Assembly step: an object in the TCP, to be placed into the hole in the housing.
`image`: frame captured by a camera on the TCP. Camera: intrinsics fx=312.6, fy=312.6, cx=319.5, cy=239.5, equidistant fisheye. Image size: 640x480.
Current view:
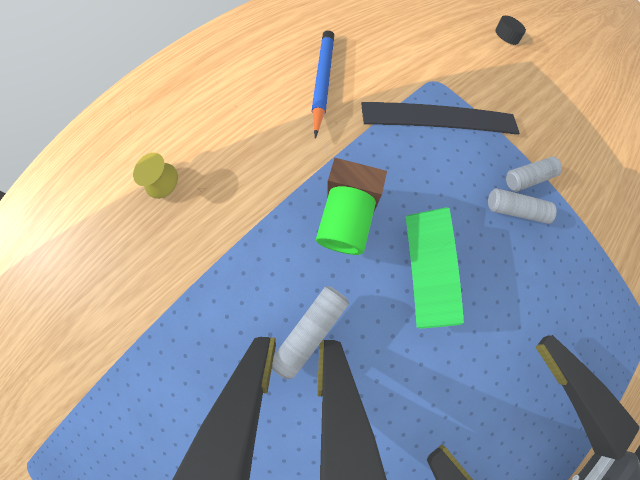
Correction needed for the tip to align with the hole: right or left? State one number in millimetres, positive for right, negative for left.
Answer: -5.1
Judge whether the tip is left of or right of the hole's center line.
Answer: right
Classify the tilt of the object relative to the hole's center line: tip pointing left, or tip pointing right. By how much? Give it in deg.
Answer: 21° right
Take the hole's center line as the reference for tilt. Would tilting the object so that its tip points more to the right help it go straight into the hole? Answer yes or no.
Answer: no
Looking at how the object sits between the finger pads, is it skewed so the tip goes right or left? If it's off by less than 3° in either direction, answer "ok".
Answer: right
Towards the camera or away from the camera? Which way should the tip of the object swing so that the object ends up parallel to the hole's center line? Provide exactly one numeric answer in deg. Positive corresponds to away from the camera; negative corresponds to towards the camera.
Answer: 2
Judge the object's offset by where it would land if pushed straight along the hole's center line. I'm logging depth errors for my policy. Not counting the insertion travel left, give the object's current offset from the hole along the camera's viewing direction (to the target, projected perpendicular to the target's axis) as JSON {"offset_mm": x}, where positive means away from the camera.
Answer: {"offset_mm": 5.9}
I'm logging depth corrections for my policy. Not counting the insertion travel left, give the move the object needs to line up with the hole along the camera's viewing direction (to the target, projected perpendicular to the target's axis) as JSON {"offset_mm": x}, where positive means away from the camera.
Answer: {"offset_mm": -5.9}
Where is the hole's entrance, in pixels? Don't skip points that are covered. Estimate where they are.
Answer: [339, 247]
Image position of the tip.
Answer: [338, 292]
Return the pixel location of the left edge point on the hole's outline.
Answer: [323, 243]
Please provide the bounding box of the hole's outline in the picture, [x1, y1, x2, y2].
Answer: [324, 241, 355, 252]
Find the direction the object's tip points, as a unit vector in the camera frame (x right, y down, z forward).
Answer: [0.59, -0.79, 0.16]
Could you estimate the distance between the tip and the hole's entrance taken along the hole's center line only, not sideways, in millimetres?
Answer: 19.3
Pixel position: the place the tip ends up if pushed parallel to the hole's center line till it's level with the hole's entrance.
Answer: [349, 252]
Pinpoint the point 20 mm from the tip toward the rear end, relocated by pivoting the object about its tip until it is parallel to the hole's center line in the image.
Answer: [327, 335]
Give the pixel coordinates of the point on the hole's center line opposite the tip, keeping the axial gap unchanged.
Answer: [328, 288]
